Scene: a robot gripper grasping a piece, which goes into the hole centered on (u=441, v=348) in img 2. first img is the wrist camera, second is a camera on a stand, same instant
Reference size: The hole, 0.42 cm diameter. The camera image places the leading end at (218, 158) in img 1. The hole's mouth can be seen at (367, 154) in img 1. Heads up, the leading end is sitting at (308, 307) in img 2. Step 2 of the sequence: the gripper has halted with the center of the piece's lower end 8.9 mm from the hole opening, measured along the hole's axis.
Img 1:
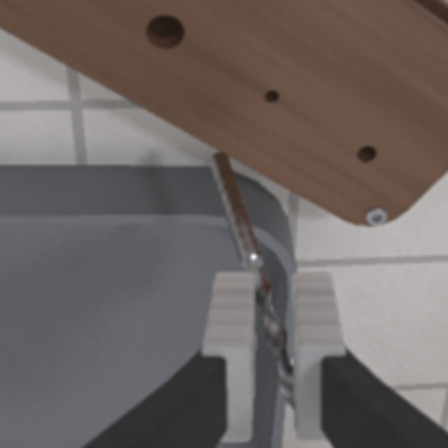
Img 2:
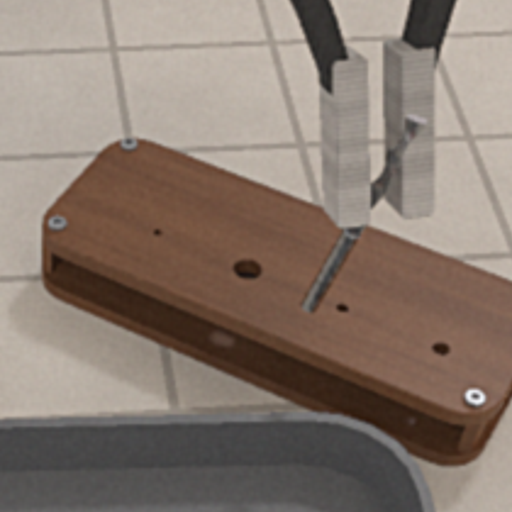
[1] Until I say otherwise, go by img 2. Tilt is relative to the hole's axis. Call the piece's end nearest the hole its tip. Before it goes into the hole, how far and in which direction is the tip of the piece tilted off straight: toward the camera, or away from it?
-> 4° away from the camera
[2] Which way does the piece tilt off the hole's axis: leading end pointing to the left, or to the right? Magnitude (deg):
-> 12° left
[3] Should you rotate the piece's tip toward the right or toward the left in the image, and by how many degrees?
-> Toward the right, 12°
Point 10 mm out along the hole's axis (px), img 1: (375, 184)
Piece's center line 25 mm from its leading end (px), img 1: (250, 256)
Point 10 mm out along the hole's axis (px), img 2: (451, 317)
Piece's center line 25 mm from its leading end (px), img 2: (349, 235)
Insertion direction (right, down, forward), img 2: [0.00, 0.61, 0.79]
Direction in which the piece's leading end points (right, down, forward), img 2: [-0.18, 0.49, 0.85]
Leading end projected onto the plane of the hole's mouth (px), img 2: (302, 334)
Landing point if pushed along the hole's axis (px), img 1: (215, 131)
